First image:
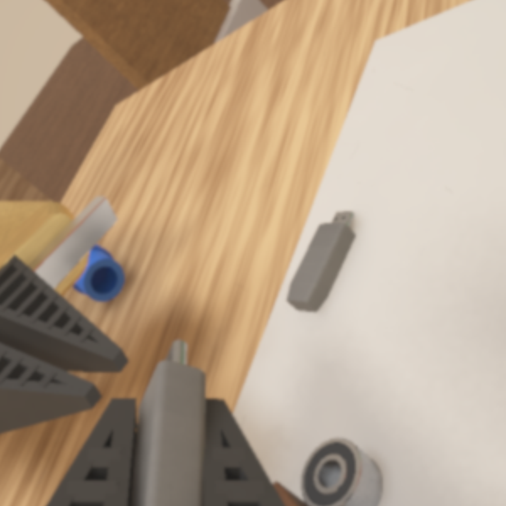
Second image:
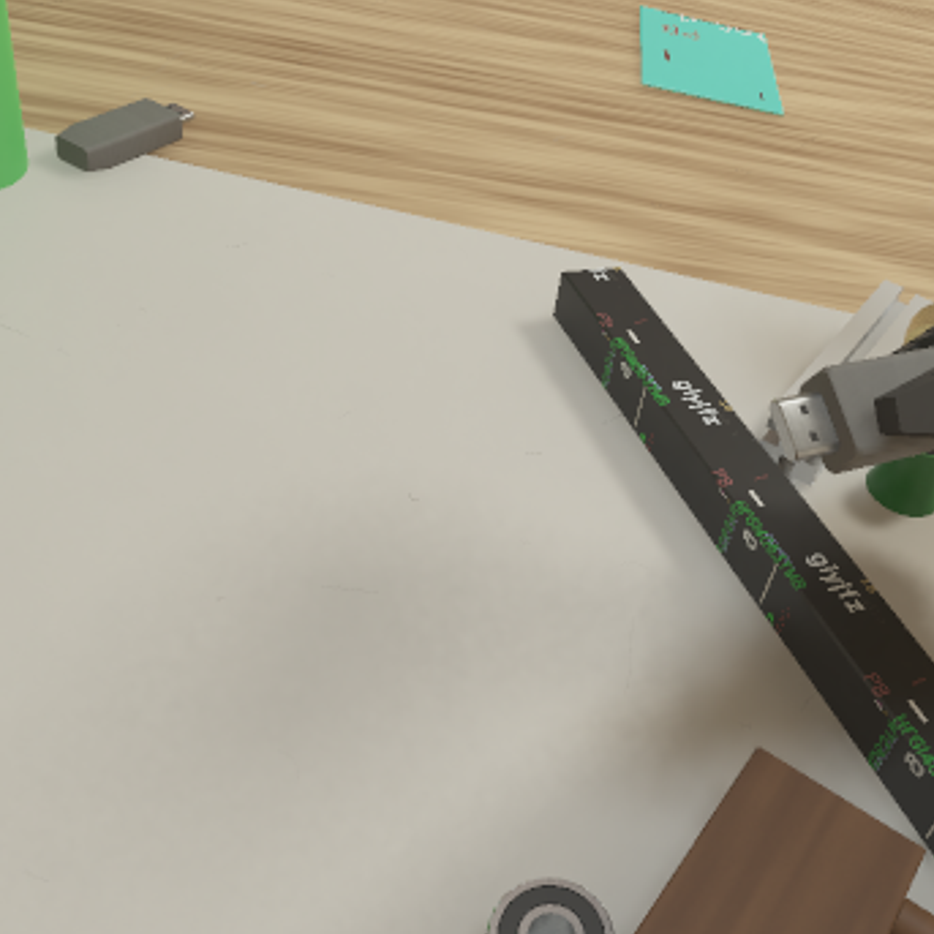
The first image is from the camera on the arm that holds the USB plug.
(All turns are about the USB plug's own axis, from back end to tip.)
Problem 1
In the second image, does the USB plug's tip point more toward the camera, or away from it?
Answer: toward
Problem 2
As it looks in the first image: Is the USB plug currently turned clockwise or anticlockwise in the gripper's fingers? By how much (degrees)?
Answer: clockwise, 18°
